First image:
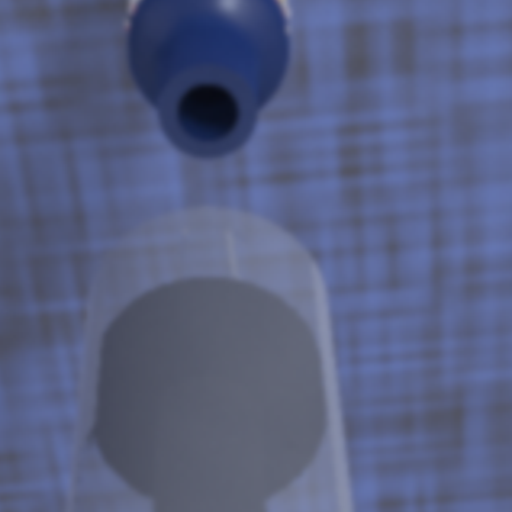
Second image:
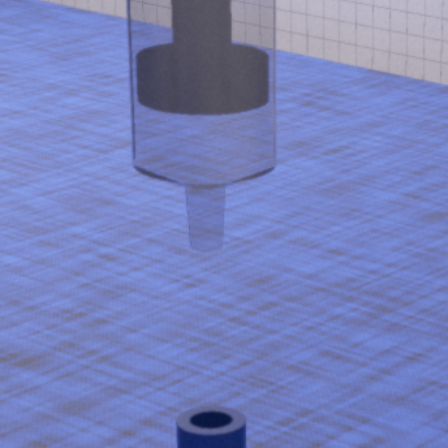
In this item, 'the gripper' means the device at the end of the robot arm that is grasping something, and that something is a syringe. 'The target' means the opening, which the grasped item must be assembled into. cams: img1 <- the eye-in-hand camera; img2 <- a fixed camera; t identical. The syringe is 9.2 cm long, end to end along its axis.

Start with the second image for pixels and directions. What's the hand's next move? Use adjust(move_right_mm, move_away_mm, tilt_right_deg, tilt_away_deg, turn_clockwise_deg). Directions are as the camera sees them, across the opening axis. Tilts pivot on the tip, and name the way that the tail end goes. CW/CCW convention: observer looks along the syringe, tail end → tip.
adjust(0.0, 0.0, 0, 0, 0)
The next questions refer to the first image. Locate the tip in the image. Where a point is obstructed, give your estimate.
(207, 242)
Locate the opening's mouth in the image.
(208, 112)
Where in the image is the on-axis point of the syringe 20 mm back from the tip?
(208, 363)
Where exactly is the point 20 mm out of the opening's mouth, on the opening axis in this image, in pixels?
(207, 203)
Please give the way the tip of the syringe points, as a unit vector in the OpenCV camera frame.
[-0.01, -0.63, 0.78]
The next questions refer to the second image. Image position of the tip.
(206, 246)
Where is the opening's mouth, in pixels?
(211, 419)
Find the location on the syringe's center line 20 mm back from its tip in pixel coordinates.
(203, 110)
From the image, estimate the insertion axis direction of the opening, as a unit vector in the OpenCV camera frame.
[-0.03, 0.91, 0.42]
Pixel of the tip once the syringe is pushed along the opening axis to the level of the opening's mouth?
(211, 419)
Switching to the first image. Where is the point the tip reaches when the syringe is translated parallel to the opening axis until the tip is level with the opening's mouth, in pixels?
(207, 112)
